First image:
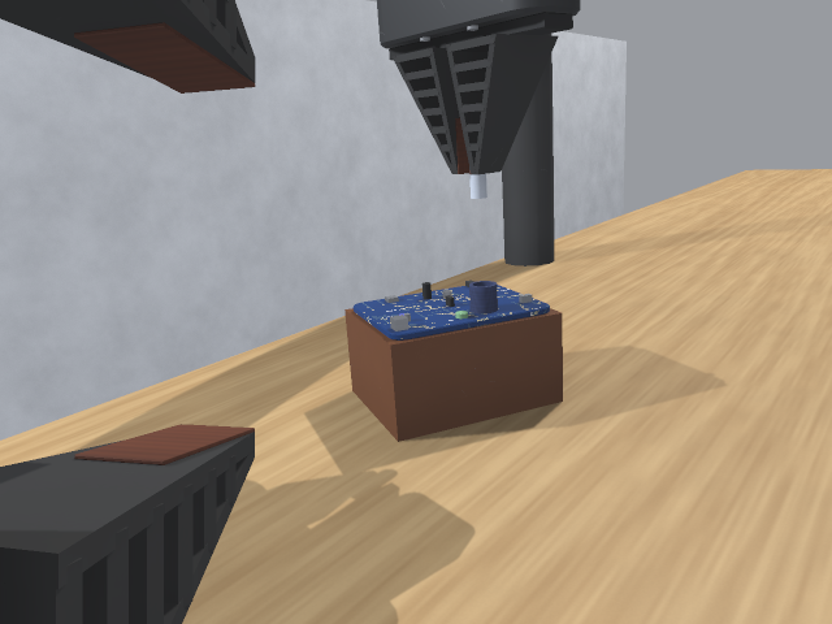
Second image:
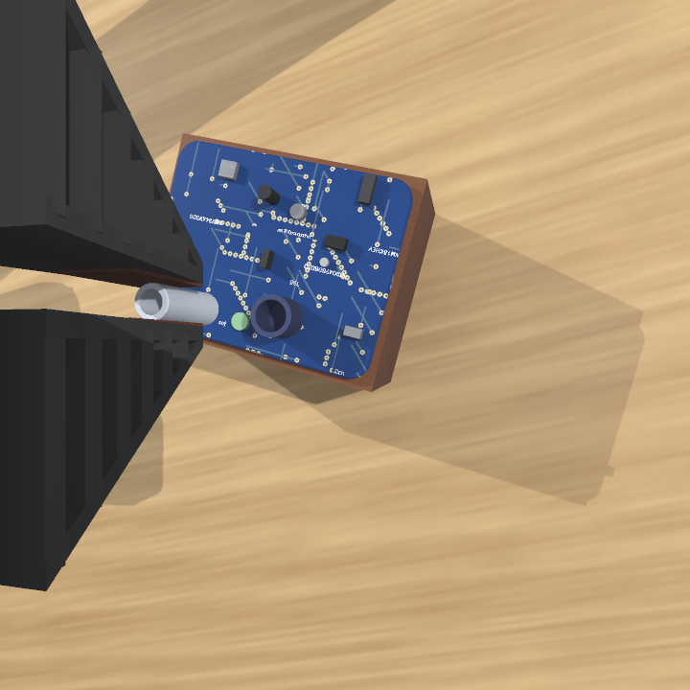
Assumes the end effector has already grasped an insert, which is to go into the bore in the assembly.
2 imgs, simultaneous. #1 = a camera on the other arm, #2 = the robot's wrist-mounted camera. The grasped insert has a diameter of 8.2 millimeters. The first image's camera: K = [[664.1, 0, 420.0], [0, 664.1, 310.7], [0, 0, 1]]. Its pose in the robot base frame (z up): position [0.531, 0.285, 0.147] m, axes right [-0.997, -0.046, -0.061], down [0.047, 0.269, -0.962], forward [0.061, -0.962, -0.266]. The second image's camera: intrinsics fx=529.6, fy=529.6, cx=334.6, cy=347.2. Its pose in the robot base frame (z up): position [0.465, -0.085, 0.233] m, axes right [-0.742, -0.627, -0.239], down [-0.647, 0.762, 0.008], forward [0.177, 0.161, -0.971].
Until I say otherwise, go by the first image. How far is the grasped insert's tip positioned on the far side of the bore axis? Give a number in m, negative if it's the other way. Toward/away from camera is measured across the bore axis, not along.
-0.0010
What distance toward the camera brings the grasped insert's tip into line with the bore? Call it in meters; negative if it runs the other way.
-0.0010
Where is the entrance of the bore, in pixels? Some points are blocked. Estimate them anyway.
[483, 284]
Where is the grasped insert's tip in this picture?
[479, 197]
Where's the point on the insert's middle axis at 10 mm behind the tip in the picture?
[478, 177]
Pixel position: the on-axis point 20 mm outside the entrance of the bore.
[481, 245]
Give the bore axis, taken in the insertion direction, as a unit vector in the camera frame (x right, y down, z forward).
[0.06, 0.96, 0.27]
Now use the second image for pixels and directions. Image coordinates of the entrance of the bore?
[270, 315]
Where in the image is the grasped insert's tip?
[203, 309]
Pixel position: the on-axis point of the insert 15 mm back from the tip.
[171, 304]
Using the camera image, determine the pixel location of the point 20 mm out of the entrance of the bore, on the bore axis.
[246, 312]
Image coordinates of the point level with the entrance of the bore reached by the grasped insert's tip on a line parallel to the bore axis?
[267, 317]
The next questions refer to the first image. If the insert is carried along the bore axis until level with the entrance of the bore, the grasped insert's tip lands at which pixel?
[482, 284]
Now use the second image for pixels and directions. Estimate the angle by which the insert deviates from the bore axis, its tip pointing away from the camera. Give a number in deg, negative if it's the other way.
-0.4
